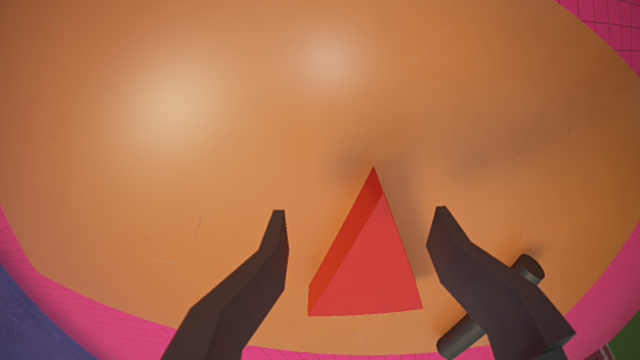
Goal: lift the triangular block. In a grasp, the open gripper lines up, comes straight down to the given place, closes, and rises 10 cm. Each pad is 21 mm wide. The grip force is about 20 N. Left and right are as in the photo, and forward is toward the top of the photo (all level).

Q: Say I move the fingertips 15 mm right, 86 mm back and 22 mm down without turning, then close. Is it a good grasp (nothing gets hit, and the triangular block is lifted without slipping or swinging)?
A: No
